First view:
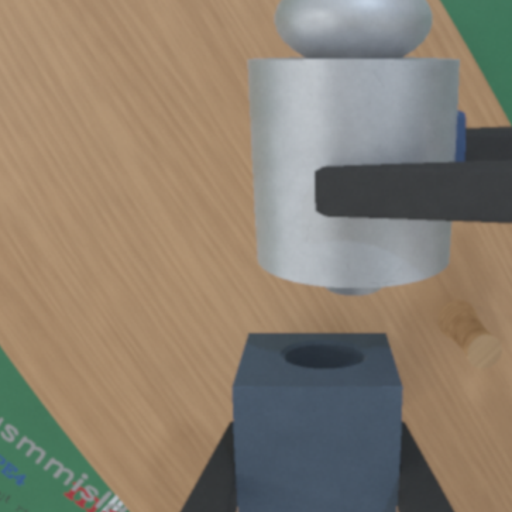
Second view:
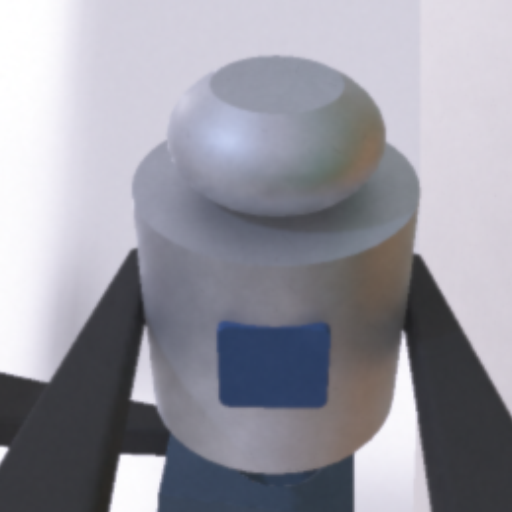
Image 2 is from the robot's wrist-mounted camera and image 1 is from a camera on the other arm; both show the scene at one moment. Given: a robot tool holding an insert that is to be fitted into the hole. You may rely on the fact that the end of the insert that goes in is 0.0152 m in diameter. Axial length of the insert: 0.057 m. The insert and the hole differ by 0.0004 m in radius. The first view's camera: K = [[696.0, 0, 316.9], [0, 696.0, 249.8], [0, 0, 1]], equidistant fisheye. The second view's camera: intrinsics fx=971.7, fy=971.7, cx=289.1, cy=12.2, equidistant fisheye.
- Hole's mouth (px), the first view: (324, 353)
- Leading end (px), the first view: (353, 285)
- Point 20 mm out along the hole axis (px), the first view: (324, 254)
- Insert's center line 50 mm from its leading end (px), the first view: (353, 19)
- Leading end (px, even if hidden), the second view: (274, 413)
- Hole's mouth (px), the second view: (276, 447)
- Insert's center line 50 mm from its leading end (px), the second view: (276, 134)
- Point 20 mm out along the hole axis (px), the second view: (289, 364)
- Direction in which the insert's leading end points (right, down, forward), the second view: [-0.01, 0.93, 0.37]
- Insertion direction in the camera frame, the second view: [-0.11, 0.92, 0.38]
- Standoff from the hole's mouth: 14.2 mm
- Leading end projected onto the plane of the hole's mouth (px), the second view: (265, 470)
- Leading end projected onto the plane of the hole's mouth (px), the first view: (352, 355)
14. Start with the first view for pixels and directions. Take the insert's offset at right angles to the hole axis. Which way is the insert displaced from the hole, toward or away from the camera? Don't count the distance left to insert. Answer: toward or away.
toward
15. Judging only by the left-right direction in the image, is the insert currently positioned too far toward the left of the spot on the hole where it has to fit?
No
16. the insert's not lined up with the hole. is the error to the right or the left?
to the right
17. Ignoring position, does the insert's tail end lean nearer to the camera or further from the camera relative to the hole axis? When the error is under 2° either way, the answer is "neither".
Nearer
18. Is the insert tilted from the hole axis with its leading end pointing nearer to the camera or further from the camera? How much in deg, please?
Further, 6°
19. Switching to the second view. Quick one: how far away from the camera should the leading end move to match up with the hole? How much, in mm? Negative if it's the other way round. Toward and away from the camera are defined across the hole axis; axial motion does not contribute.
+5.6
